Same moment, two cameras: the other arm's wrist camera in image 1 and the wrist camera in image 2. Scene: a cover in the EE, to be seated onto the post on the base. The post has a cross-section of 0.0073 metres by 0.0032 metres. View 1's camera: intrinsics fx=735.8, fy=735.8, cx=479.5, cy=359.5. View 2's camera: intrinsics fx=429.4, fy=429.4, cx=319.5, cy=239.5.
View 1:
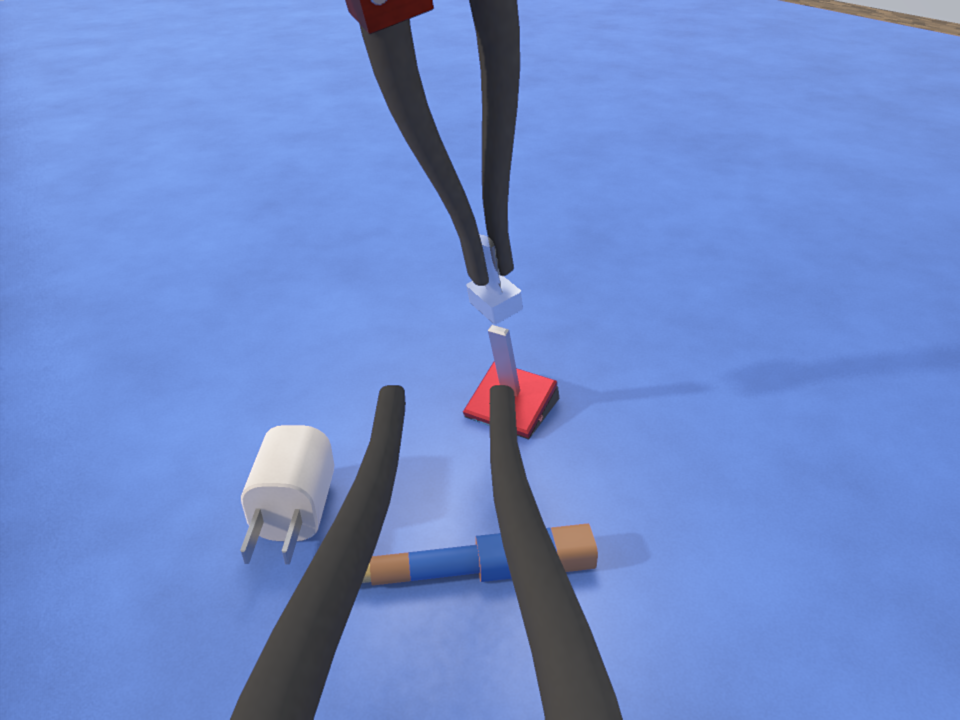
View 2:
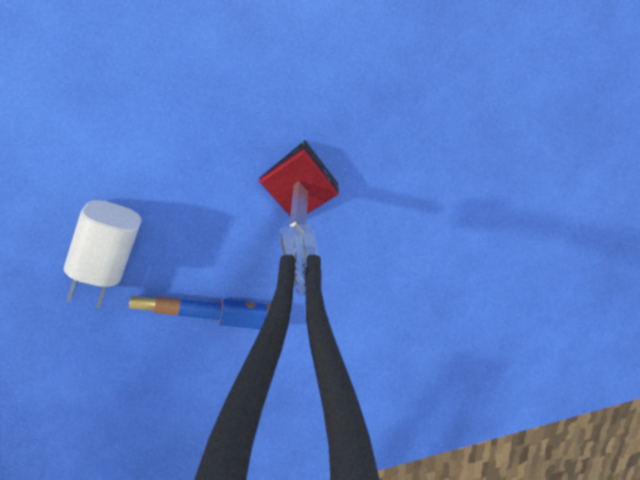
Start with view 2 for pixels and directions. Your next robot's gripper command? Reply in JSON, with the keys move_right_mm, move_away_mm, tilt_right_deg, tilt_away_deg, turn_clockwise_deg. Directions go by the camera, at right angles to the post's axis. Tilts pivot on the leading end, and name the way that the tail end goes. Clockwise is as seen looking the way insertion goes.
{"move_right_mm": -1.3, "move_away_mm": 1.1, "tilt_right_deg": -2, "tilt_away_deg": 4, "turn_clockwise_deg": -28}
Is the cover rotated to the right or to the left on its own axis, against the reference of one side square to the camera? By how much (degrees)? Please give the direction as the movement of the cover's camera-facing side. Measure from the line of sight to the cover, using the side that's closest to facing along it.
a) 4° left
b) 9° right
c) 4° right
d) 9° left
d
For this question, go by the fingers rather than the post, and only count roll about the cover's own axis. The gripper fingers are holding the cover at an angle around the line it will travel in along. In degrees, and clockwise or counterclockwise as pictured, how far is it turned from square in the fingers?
8 degrees, counterclockwise
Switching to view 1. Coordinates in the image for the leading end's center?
(496, 305)
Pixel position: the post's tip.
(498, 328)
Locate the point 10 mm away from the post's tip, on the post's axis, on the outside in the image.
(494, 309)
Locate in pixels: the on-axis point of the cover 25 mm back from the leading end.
(486, 249)
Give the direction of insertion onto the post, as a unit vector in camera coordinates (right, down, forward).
[0.15, 0.63, 0.76]
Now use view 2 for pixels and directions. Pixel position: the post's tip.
(297, 230)
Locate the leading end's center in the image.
(299, 243)
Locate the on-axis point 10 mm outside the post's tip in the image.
(296, 244)
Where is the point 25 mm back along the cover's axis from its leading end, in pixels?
(300, 280)
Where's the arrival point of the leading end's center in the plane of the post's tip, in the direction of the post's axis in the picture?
(300, 228)
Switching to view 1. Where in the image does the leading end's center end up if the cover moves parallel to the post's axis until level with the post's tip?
(500, 325)
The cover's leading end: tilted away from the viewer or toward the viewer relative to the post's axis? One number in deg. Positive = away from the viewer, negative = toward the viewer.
-5
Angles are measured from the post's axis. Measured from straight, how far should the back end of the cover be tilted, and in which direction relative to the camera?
5°, toward the camera
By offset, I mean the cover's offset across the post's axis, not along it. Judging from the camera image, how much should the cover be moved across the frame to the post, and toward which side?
1 mm toward the left
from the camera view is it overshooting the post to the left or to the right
to the right
